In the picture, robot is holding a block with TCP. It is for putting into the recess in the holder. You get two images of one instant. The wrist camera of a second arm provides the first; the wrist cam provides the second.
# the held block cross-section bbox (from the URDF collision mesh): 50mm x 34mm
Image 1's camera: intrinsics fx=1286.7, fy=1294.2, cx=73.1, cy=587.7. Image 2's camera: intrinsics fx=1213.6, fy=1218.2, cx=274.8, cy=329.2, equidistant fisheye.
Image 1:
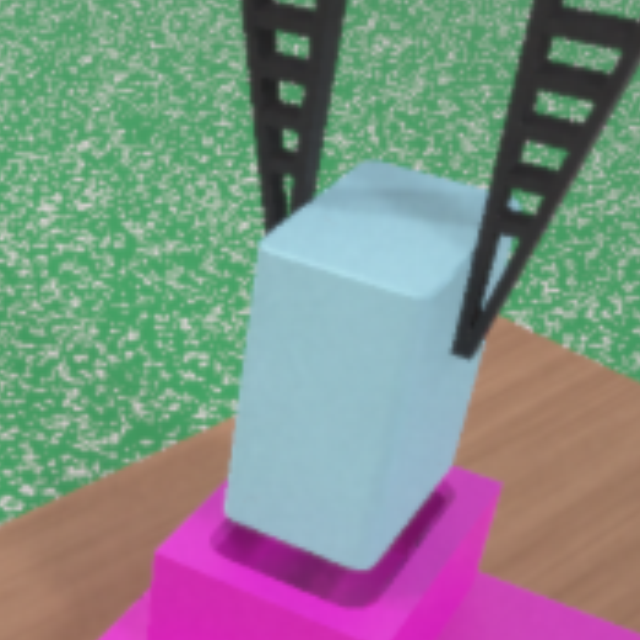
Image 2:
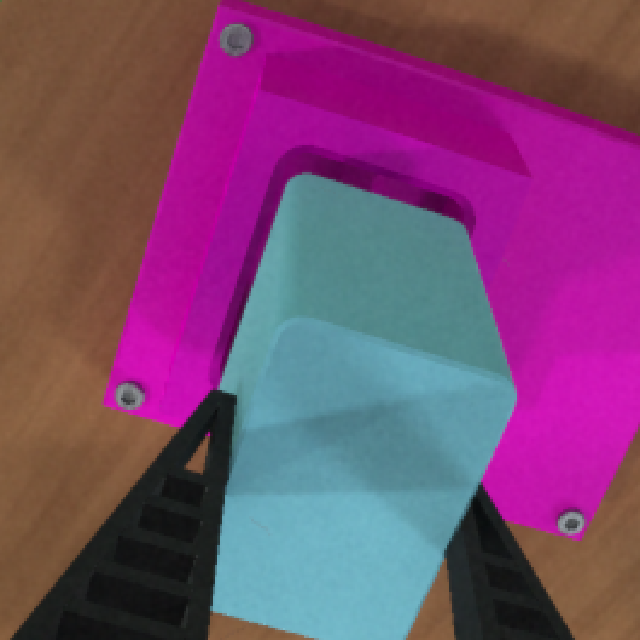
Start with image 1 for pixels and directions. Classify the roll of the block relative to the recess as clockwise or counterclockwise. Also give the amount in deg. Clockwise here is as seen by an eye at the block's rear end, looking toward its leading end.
0 degrees

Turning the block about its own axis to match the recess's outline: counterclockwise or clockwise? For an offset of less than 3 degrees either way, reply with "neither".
neither

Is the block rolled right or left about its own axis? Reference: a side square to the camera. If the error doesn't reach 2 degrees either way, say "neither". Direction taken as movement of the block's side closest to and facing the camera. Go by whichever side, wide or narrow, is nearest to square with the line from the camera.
Left

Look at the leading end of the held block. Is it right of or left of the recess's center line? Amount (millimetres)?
0 mm

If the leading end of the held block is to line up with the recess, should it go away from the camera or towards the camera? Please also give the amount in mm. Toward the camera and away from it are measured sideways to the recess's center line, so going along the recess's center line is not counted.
0 mm

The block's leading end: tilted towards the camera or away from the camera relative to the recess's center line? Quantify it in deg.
0 degrees

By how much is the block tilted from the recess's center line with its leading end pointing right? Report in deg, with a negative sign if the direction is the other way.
0

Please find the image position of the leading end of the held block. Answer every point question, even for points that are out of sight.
[341, 487]

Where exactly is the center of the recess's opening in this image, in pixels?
[335, 516]

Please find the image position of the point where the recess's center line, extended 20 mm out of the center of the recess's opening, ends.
[350, 440]

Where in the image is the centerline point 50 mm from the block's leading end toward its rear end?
[383, 275]

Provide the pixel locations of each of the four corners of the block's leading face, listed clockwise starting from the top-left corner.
[321, 413], [453, 460], [364, 574], [221, 515]

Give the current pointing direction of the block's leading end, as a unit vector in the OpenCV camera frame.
[-0.03, 0.76, 0.65]

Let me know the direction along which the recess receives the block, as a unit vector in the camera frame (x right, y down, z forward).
[-0.03, 0.76, 0.65]

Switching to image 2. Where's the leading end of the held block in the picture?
[338, 318]

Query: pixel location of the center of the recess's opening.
[338, 300]

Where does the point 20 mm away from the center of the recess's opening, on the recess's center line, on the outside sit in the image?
[339, 346]

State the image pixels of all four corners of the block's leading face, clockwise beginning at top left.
[294, 171], [468, 226], [378, 451], [216, 404]

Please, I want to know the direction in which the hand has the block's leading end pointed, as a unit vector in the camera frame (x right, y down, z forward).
[0.03, -0.42, 0.90]

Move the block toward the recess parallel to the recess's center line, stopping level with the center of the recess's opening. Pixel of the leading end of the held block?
[338, 300]

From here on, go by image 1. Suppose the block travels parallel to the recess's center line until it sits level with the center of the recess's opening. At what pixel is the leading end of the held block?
[335, 516]
